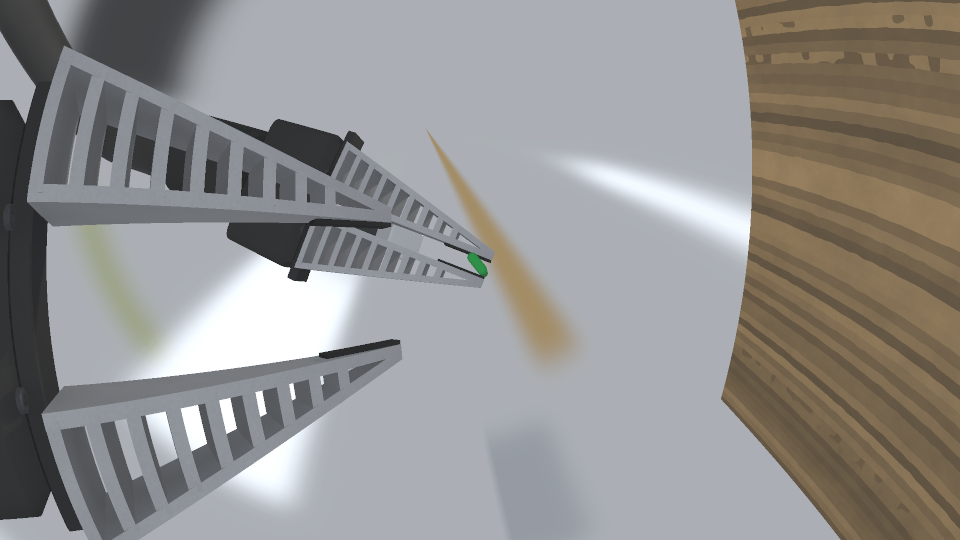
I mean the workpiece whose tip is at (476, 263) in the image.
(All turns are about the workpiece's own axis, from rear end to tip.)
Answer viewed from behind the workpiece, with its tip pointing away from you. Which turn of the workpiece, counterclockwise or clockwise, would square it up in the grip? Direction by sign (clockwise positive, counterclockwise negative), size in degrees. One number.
30
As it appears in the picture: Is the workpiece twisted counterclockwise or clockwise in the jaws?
clockwise
